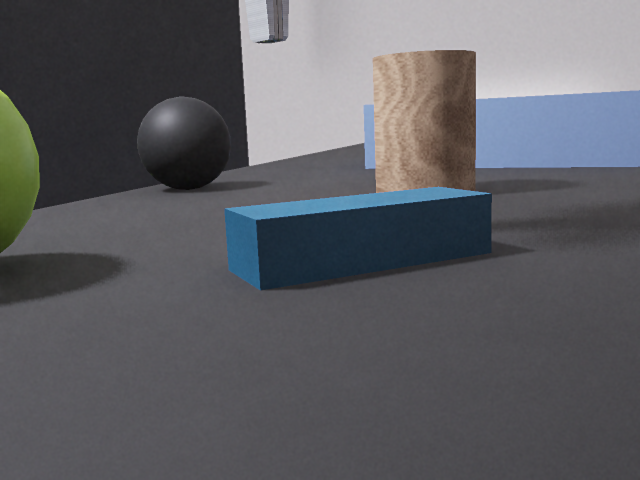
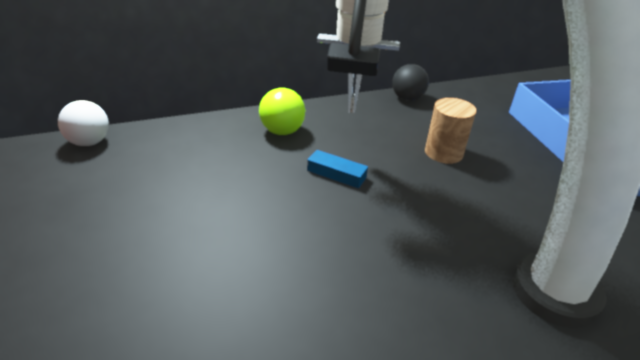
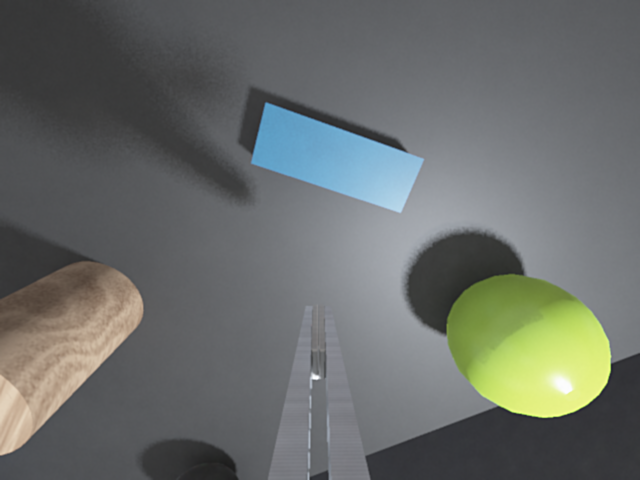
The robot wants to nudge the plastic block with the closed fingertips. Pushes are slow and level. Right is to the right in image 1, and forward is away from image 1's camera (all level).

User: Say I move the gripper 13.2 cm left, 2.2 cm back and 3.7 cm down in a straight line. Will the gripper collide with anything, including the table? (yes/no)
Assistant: yes
